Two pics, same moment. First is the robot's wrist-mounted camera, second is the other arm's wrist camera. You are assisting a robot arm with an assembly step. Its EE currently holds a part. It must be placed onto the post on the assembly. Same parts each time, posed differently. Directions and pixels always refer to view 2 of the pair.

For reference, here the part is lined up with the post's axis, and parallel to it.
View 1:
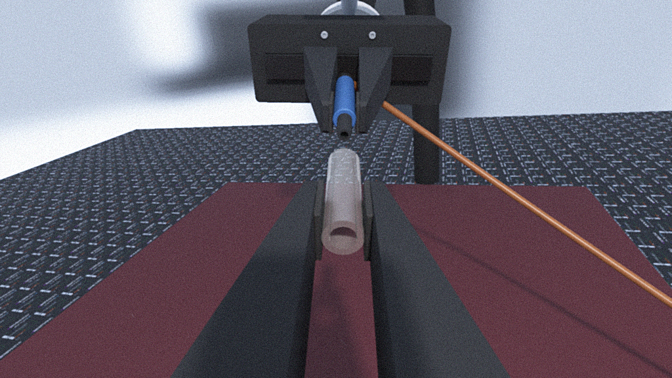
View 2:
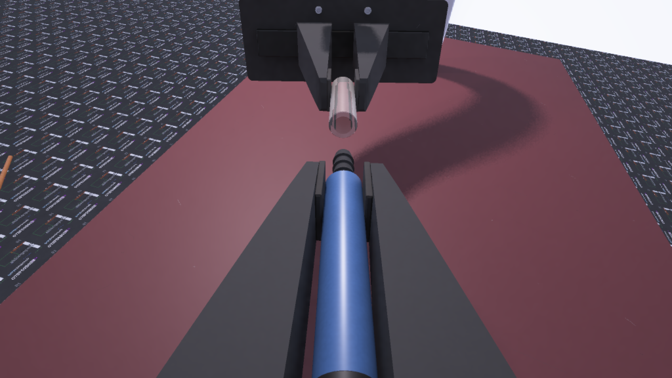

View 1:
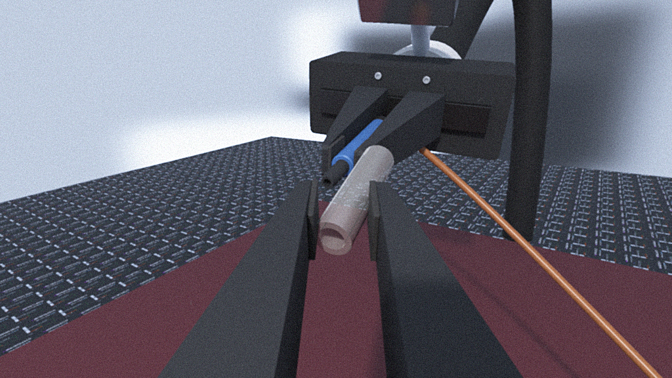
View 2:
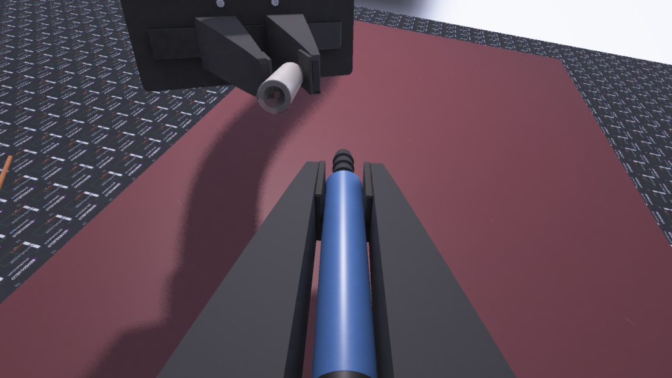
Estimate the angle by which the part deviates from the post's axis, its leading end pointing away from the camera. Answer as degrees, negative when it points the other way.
-7.7
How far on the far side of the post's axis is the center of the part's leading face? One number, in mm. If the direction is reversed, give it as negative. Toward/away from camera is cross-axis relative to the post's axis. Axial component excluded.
-13.2
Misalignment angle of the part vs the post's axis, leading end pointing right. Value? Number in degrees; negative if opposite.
-1.7
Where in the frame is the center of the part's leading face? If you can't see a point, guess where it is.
[273, 97]
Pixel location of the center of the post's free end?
[343, 156]
